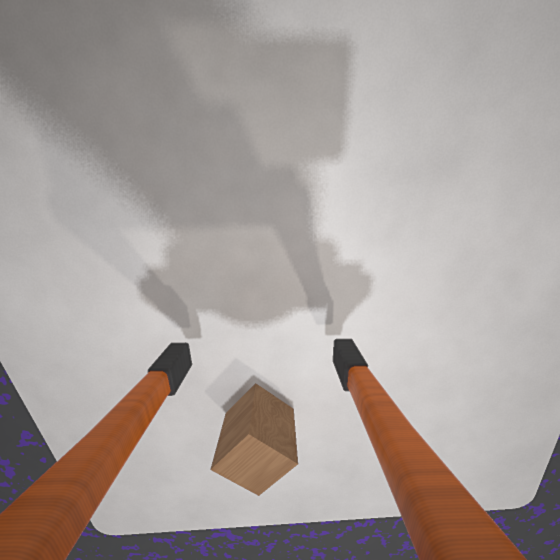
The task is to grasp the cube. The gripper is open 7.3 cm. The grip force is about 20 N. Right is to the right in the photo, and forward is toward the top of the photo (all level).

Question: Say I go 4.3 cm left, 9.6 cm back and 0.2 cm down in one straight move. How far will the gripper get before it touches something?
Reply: About 5.5 cm
